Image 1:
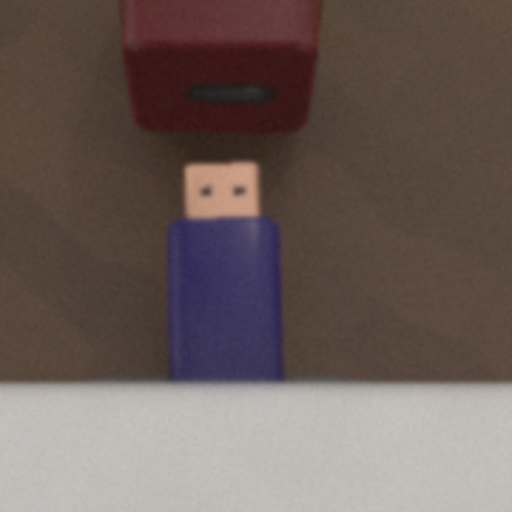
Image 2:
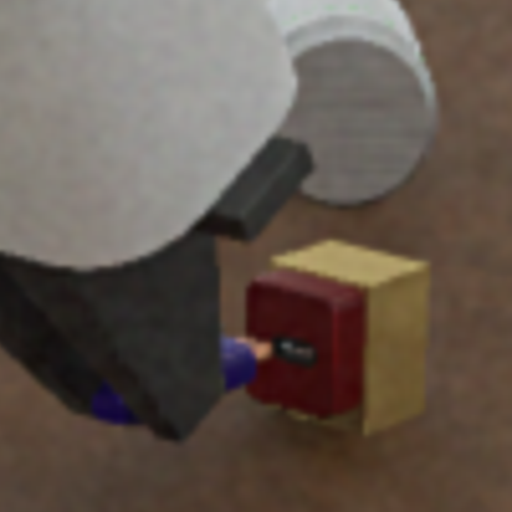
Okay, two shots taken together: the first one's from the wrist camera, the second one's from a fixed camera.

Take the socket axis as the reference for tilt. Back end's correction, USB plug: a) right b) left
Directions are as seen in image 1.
b

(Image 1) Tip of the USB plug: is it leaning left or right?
Left.

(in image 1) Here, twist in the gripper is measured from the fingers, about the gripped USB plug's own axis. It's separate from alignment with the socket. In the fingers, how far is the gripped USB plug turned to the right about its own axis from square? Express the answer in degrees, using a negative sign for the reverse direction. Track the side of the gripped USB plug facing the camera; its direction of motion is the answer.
0
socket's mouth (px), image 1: [231, 93]
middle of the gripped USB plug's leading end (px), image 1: [222, 166]
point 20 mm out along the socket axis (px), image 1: [230, 260]
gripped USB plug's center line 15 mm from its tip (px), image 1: [224, 297]
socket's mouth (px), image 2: [293, 351]
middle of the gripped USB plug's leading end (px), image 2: [254, 347]
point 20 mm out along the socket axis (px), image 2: [221, 376]
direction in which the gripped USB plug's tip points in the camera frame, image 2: [0.62, -0.34, 0.71]
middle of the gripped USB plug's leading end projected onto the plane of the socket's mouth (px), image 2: [290, 335]
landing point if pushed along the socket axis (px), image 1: [222, 82]
